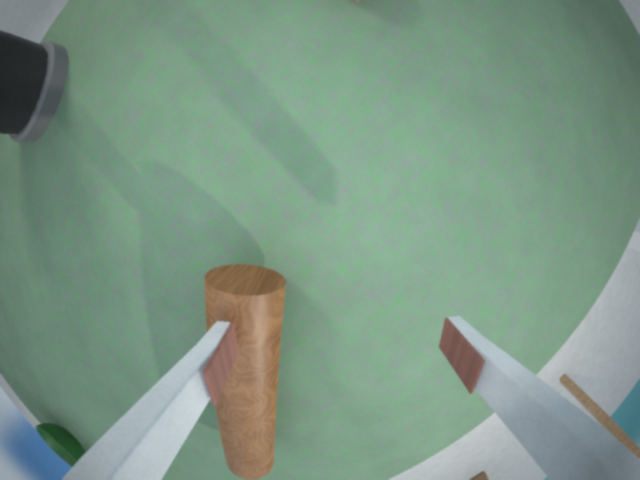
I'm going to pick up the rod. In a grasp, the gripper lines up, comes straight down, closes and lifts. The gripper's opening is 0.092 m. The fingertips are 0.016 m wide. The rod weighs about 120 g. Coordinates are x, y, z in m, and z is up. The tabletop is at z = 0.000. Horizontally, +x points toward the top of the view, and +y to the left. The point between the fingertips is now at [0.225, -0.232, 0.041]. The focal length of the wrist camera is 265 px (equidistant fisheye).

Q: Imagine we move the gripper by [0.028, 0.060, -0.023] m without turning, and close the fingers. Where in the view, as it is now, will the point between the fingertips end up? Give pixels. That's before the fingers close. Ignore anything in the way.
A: [215, 261]

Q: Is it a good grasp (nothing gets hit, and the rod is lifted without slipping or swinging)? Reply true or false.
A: false
